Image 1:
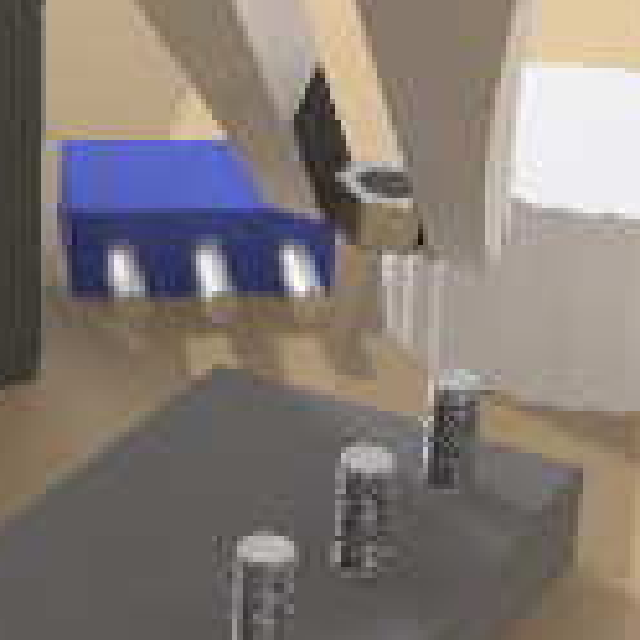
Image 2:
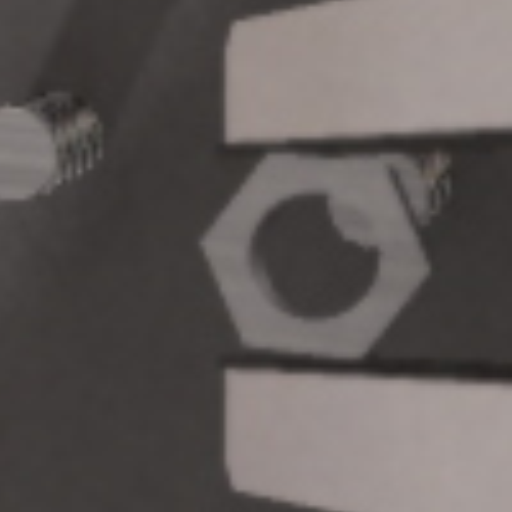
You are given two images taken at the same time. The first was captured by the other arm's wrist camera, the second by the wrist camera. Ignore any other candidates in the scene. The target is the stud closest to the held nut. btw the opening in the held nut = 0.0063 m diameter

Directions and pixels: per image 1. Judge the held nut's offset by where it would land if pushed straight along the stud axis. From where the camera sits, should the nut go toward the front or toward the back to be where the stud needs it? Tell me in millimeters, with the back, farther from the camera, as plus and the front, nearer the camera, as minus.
+0.7 mm
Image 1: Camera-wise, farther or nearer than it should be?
Nearer
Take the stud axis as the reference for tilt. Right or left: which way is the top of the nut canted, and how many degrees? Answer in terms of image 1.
Right, 7 degrees
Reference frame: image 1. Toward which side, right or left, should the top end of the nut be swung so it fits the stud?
left
